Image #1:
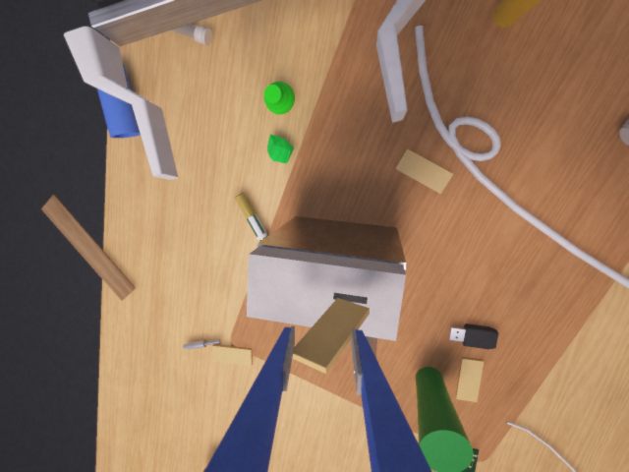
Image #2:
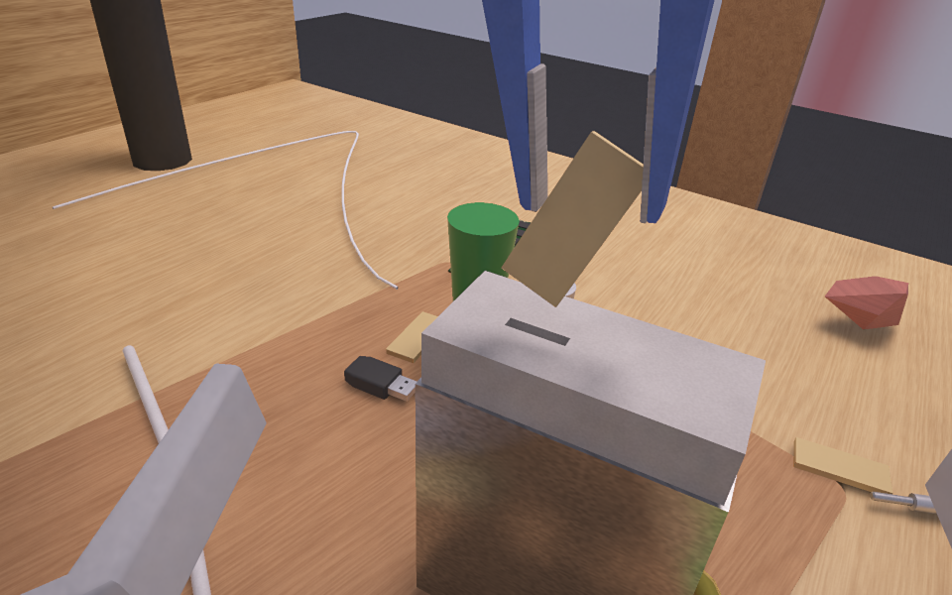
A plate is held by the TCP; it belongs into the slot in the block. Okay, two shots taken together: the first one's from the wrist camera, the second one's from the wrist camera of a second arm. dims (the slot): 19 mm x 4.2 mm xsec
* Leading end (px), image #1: [353, 305]
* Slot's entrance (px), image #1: [350, 298]
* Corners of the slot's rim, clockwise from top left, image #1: [333, 292], [367, 297], [366, 304], [333, 299]
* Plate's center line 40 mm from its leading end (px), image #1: [311, 358]
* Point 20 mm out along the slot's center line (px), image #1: [347, 313]
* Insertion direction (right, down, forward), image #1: [0.19, -0.23, 0.96]
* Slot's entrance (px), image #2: [537, 331]
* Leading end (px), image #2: [529, 286]
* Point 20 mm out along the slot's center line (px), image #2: [544, 272]
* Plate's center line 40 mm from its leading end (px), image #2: [617, 161]
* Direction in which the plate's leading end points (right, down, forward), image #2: [-0.51, 0.77, 0.40]
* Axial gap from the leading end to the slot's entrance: 16.7 mm
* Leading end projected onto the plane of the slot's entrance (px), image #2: [524, 335]
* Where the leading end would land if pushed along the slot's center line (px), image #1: [355, 293]

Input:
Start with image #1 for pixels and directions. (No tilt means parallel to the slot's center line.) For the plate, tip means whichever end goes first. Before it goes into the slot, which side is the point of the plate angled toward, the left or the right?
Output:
It's angled toward the right.

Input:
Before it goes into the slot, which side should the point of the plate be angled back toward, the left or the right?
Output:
It should be angled back toward the left.

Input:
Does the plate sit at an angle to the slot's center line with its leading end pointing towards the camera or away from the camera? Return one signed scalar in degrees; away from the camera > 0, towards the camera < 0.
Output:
-19.6

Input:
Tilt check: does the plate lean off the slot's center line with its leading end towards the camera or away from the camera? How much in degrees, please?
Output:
Towards, 19.6°

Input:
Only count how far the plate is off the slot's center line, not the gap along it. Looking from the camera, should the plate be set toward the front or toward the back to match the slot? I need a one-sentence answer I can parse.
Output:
It should be set toward the back.

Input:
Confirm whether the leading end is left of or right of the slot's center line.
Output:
Right

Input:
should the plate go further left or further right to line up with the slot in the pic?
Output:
further left

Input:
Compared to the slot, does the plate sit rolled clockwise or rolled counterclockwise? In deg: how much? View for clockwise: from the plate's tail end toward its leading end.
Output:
Counterclockwise, 3.7°

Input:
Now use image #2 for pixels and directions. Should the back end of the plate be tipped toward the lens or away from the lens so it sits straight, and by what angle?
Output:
Toward the lens, 10.0°
